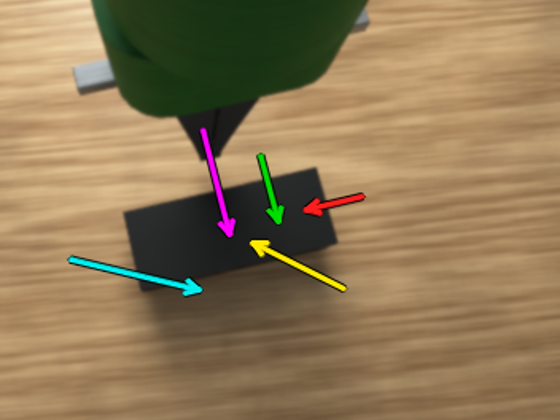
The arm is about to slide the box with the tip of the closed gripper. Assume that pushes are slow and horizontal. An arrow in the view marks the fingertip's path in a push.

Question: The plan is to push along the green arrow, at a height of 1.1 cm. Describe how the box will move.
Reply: It slides, and turns clockwise by about 25° (seen from above).

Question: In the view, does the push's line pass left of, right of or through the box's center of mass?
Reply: Right of it

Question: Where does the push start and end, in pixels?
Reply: From (260, 155) to (278, 221)
